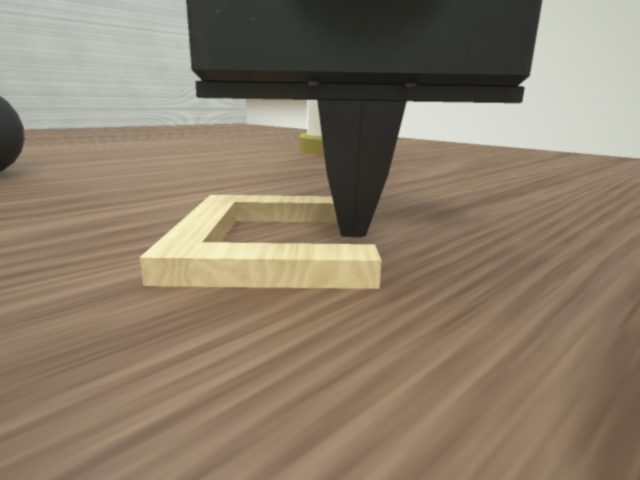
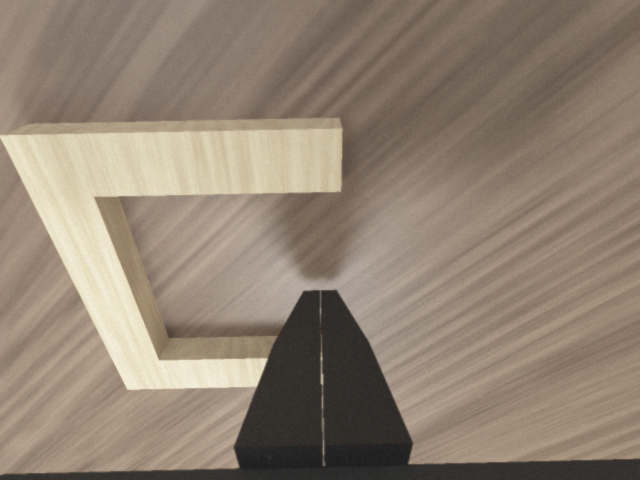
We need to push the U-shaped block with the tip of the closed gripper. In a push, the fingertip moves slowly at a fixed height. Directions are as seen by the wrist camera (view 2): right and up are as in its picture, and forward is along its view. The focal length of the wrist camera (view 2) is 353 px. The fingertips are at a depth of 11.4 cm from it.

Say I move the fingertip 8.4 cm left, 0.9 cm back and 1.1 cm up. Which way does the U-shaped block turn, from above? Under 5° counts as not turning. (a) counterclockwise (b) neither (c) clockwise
b

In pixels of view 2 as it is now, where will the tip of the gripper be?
[37, 262]

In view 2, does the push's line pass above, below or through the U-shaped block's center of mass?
Through it
